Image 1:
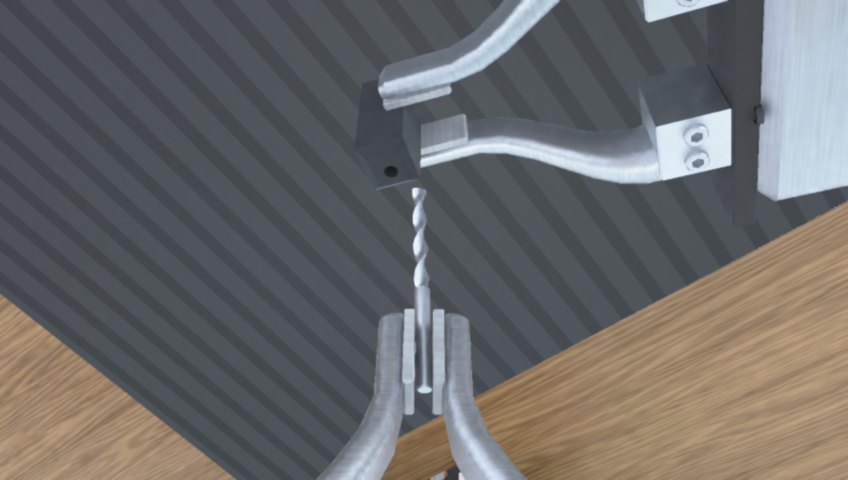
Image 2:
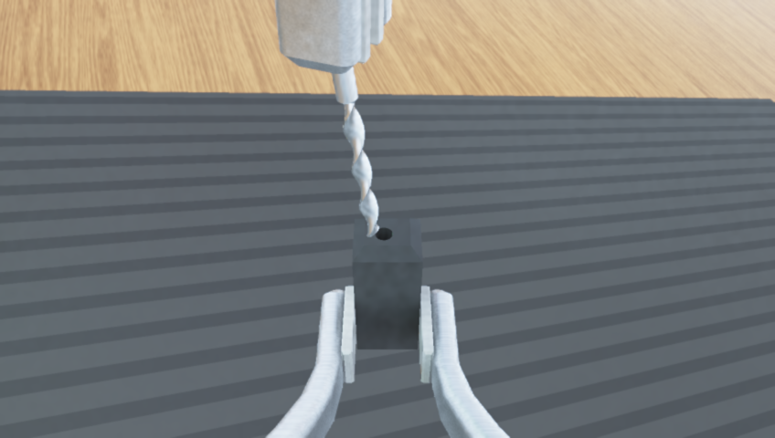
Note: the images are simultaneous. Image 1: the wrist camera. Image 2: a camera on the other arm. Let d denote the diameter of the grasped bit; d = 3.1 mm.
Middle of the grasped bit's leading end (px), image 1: [419, 190]
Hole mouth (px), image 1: [391, 171]
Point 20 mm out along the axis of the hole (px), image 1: [387, 232]
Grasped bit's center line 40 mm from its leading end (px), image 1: [423, 350]
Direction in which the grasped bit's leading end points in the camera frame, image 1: [-0.03, -0.79, 0.62]
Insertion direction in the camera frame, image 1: [0.00, -0.71, 0.71]
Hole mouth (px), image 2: [383, 233]
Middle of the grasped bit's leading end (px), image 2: [373, 231]
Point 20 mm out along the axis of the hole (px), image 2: [383, 147]
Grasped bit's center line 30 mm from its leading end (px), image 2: [343, 77]
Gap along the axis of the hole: 6.7 mm
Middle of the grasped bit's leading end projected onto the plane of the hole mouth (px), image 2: [373, 258]
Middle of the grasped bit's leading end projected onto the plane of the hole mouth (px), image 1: [419, 171]

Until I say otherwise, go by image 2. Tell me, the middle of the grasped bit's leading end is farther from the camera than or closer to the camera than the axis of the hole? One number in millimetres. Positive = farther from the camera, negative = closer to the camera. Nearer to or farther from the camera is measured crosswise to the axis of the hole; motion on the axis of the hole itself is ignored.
-6.2

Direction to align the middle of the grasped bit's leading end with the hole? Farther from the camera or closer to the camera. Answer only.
Farther

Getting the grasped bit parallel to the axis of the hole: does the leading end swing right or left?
Left

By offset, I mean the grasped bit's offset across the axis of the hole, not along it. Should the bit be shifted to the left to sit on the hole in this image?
No

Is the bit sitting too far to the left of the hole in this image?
Yes

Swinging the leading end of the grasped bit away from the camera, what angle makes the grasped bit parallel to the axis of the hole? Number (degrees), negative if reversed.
+1

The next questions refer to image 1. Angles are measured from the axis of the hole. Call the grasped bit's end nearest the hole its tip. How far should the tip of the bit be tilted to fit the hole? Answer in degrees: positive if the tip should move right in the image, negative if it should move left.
+2°

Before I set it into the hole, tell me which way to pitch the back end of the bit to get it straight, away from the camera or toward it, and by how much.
Toward the camera by 7°
